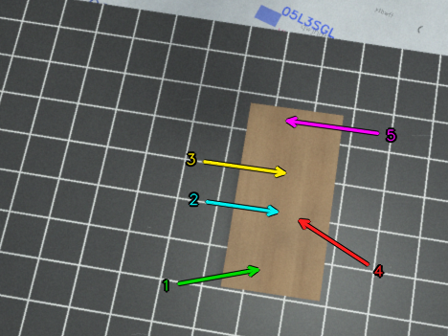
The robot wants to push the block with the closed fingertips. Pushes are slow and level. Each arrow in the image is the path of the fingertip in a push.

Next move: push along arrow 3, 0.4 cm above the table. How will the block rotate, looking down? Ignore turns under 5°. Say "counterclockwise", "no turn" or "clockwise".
clockwise
